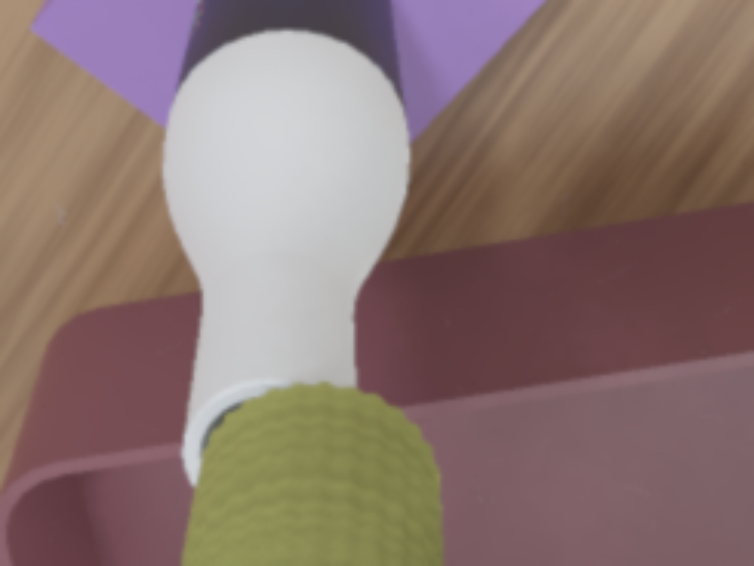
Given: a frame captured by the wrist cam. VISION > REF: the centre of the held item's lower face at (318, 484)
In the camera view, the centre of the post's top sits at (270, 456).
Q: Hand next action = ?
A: Tilt the held item's back end 2.6° to the right, pivoting on its leading end. Shift the held item 0.0041 m to the left and 0.0020 m further from the camera. Then push it straight on.
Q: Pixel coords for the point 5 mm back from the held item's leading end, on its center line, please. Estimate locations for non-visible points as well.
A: (315, 531)
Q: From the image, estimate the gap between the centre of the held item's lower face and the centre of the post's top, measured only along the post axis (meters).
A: 0.0054 m
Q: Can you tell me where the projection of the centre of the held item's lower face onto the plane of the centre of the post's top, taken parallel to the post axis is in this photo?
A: (319, 437)
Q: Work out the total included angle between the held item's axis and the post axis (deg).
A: 2.8°
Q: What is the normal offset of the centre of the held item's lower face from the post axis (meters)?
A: 0.0046 m
